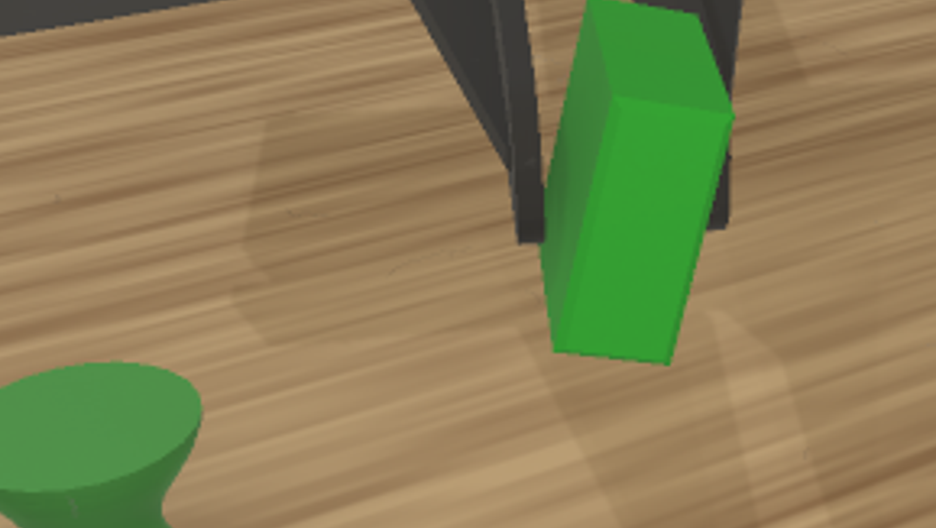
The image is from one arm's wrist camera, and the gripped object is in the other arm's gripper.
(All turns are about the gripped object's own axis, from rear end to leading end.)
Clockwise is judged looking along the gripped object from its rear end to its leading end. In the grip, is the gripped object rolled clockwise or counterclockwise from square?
counterclockwise
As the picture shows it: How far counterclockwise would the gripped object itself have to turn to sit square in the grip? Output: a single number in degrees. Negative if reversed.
+14
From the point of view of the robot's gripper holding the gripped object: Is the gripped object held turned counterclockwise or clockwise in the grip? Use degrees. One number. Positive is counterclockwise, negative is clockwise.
+14
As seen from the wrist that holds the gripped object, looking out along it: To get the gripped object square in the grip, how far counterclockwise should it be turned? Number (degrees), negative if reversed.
-14
